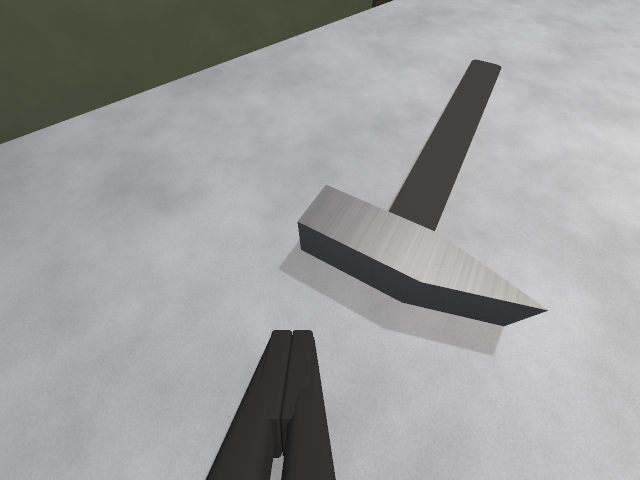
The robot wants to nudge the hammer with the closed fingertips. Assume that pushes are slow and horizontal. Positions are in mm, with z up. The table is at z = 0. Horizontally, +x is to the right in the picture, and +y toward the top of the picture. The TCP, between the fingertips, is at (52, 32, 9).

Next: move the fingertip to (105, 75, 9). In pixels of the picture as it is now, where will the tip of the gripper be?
(407, 251)

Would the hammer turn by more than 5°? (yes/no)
yes

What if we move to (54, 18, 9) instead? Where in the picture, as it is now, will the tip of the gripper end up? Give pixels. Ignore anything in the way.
(294, 388)
